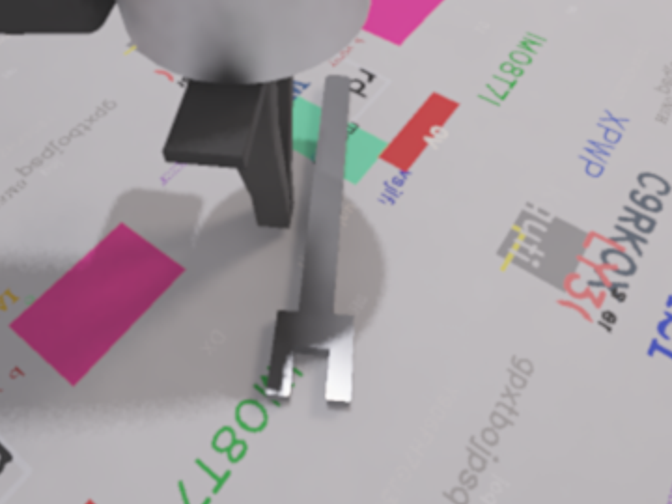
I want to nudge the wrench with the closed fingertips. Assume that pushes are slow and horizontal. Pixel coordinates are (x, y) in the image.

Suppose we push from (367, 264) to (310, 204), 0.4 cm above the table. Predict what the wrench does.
It slides along with almost no turn.
